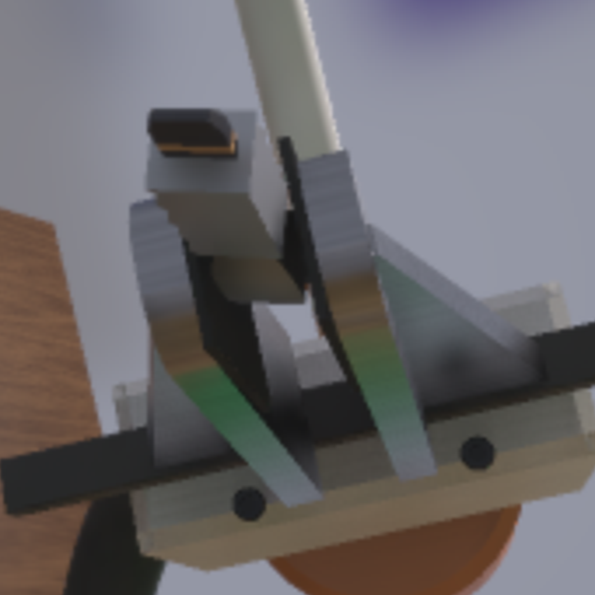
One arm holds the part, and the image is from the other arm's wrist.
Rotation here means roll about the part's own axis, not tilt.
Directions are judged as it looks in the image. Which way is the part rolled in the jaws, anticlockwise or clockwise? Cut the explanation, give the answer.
Clockwise
